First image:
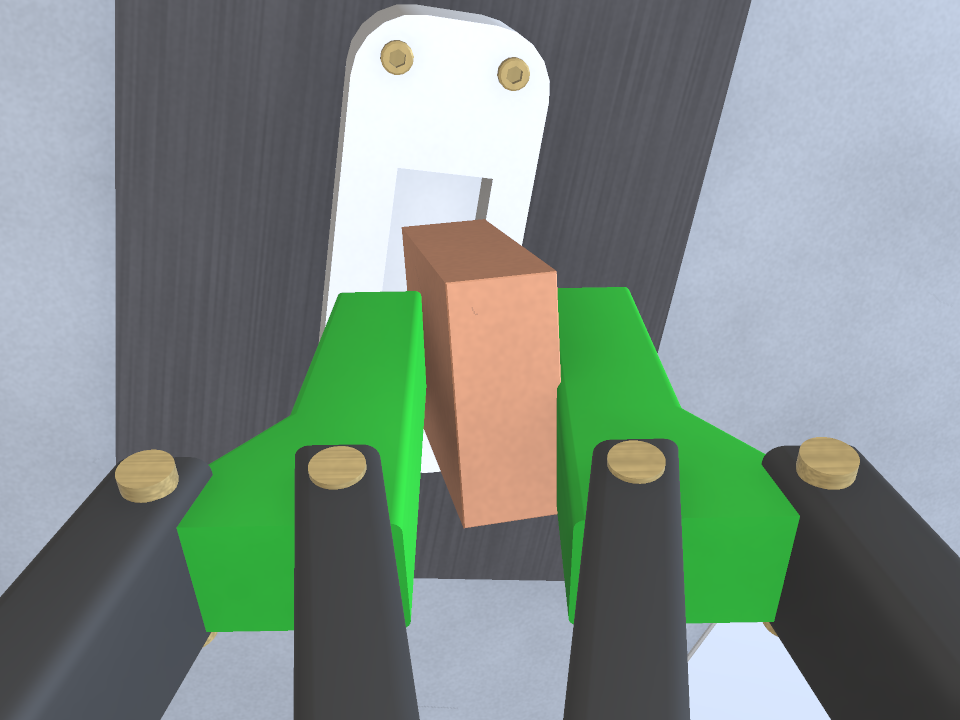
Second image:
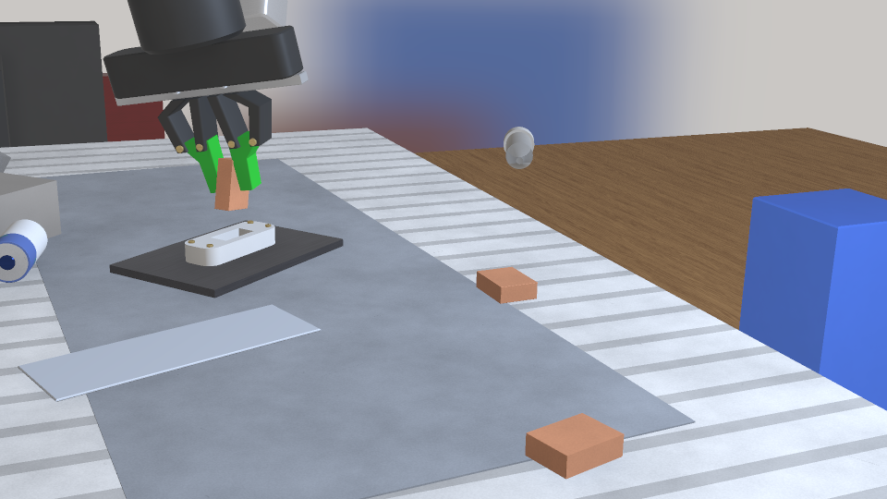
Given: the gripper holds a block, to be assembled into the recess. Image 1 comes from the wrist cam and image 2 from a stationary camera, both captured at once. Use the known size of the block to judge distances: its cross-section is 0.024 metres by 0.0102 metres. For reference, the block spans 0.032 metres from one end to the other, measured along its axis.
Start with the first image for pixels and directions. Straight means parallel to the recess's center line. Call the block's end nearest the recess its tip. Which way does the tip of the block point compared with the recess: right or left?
Left
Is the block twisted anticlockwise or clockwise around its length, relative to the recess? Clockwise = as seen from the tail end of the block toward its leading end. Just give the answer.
anticlockwise
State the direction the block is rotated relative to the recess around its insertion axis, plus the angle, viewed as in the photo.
counterclockwise, 11°
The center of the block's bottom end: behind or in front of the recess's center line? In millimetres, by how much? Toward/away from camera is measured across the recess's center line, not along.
behind, 0.4 mm
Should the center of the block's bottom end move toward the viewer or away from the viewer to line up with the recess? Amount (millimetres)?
toward, 0.4 mm
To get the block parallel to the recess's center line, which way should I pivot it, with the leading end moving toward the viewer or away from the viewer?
toward
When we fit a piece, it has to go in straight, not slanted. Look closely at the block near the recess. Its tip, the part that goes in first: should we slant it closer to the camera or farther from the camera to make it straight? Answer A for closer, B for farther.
A
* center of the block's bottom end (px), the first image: [450, 318]
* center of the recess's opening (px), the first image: [431, 267]
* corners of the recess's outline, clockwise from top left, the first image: [397, 167], [492, 178], [462, 356], [374, 350]
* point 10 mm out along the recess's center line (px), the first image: [441, 294]
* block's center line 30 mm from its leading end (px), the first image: [503, 396]
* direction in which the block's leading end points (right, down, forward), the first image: [-0.20, -0.29, 0.94]
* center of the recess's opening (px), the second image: [232, 234]
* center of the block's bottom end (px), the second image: [231, 208]
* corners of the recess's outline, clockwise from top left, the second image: [210, 237], [238, 228], [253, 231], [225, 240]
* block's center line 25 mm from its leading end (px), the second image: [234, 169]
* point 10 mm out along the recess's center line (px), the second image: [231, 219]
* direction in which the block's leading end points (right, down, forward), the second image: [-0.11, 0.98, 0.14]
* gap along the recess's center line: 17.2 mm
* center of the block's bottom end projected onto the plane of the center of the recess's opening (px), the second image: [232, 234]
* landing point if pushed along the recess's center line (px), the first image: [433, 269]
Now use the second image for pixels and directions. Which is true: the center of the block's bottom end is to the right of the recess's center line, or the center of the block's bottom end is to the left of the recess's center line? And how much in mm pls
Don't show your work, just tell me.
left, 0.1 mm
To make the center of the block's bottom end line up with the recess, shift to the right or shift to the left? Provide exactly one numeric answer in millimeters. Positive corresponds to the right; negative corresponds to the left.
0.1
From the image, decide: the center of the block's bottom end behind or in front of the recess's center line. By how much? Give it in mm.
in front, 0.4 mm
